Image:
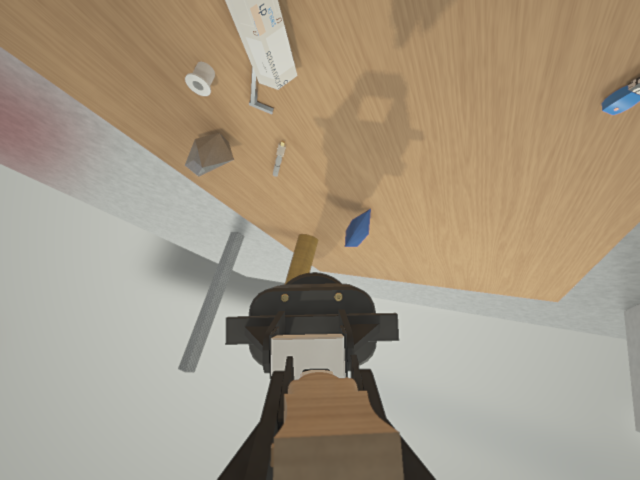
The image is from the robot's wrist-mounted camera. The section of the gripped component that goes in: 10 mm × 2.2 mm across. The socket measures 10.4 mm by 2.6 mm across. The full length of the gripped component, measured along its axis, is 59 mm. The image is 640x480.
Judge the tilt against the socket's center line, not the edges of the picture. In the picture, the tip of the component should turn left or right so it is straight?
right
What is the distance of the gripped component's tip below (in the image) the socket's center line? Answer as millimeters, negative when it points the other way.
-4.9
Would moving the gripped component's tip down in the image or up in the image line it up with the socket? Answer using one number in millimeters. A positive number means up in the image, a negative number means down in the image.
-4.9
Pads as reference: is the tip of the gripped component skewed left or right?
left
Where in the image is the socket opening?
(316, 373)
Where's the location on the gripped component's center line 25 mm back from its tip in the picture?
(321, 393)
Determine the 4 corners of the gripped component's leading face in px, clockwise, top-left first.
(309, 370), (323, 369), (323, 373), (309, 373)
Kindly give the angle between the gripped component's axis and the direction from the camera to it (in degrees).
11
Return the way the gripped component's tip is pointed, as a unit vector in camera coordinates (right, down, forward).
[-0.06, 0.25, 0.97]
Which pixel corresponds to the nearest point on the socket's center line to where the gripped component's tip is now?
(315, 388)
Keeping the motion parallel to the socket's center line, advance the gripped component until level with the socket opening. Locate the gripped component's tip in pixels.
(317, 360)
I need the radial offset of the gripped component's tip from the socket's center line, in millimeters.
4.9
